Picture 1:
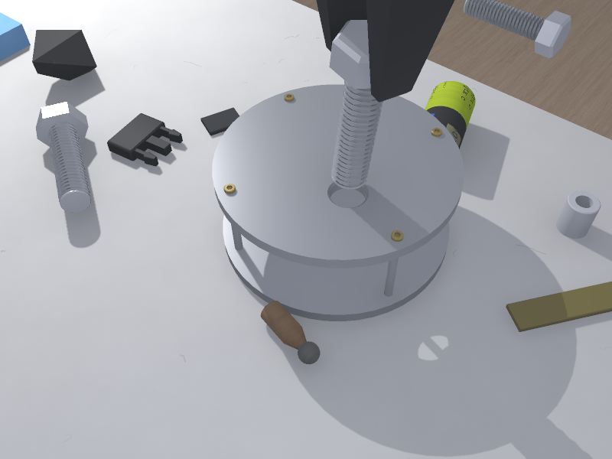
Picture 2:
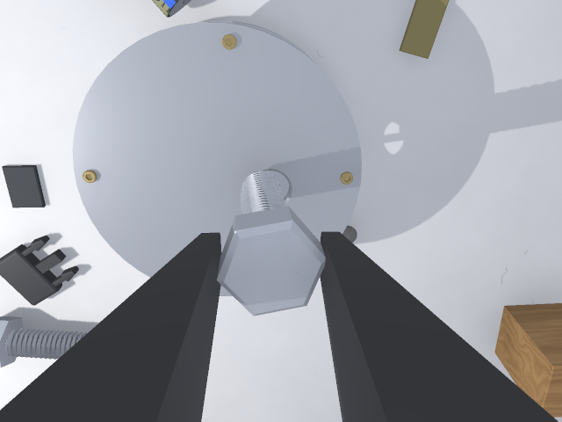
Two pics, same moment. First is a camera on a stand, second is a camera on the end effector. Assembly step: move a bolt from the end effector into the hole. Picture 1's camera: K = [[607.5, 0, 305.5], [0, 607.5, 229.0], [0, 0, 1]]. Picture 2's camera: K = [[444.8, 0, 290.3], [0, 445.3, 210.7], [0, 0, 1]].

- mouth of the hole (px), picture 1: (348, 192)
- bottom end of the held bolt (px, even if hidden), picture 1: (348, 177)
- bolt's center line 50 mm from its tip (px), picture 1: (361, 106)
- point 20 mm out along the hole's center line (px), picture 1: (349, 166)
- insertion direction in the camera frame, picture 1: [0.01, 0.65, 0.76]
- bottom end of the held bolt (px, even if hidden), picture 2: (260, 189)
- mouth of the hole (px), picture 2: (270, 190)
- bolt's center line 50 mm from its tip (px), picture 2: (266, 227)
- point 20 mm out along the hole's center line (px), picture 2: (270, 205)
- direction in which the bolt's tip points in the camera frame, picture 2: [-0.11, -0.34, 0.93]
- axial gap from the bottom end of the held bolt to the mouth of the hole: 6.5 mm
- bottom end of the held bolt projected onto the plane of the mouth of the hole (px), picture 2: (261, 184)
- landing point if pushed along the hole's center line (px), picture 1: (348, 185)
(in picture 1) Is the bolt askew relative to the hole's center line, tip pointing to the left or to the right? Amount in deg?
left, 5 degrees
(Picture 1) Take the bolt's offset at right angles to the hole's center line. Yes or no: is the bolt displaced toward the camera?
No
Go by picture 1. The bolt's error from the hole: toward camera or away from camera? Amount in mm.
Away from camera, 5.4 mm.
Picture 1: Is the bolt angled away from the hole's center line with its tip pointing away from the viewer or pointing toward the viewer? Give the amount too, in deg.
away, 1 degree
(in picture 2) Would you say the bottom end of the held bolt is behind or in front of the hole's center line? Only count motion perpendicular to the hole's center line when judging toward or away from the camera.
in front
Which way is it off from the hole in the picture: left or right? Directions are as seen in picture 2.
Left
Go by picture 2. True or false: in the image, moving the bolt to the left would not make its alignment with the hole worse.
False
